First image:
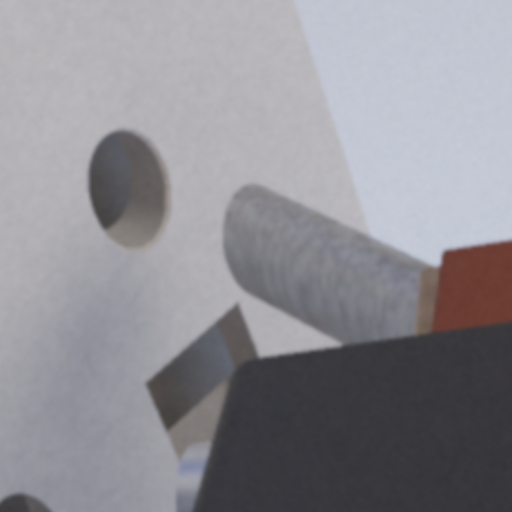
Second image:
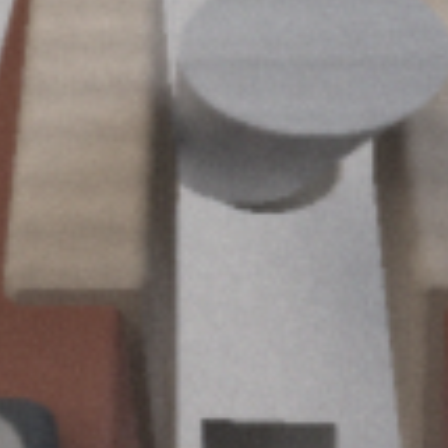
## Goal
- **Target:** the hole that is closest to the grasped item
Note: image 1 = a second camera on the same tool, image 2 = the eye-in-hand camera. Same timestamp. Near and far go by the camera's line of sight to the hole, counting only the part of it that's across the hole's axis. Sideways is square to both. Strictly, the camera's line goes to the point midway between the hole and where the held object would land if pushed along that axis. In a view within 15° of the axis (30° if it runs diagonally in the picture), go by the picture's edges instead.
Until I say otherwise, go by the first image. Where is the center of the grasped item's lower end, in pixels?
(257,241)
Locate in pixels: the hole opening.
(130,191)
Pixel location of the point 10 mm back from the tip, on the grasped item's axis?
(364,294)
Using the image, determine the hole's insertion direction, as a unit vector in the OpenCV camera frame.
[-0.72, -0.18, 0.68]
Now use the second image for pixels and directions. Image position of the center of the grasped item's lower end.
(242,156)
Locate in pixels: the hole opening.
(265,164)
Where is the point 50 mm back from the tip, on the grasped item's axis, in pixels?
(301,70)
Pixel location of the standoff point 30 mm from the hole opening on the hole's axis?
(261,141)
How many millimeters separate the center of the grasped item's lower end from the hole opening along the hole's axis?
15 mm
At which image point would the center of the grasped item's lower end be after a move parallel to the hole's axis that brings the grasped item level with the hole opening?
(245,166)
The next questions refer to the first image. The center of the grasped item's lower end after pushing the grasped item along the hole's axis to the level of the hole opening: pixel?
(123,178)
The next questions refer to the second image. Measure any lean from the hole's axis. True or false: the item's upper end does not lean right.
false
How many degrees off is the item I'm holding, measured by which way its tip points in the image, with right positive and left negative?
-4°
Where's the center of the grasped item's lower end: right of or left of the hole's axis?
left
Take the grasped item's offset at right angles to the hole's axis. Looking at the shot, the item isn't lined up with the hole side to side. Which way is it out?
Left
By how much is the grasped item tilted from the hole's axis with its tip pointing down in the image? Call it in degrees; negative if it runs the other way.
1
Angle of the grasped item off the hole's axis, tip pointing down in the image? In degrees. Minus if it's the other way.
1
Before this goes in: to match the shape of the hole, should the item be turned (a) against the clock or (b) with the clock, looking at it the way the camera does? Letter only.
b
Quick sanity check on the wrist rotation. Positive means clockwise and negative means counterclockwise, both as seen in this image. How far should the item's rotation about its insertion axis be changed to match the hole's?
2°
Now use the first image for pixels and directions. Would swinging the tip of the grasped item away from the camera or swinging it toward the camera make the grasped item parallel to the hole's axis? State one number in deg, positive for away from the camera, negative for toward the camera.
4
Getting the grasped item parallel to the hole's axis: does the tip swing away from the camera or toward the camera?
away
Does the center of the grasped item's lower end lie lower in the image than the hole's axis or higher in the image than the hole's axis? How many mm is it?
higher, 1 mm
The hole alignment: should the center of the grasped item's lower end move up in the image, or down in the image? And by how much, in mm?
down, 1 mm
